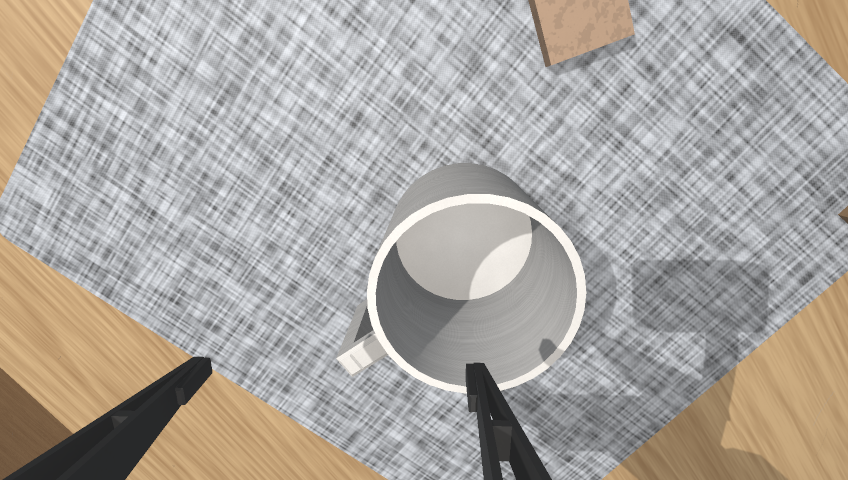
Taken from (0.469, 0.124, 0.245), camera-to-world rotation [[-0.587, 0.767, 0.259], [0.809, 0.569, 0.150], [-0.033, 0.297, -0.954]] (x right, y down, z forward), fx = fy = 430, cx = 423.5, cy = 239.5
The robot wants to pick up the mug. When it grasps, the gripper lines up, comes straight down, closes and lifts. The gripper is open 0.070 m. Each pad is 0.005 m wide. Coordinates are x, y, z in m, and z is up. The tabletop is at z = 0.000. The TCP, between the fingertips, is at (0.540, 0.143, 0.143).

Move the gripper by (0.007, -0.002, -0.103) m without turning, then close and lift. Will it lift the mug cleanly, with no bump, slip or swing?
Yes

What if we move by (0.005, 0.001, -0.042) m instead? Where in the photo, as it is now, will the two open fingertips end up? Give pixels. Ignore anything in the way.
(264, 310) and (452, 314)

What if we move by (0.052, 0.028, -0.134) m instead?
(323, 321) and (437, 323)

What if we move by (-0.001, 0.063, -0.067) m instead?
(413, 350) and (571, 353)
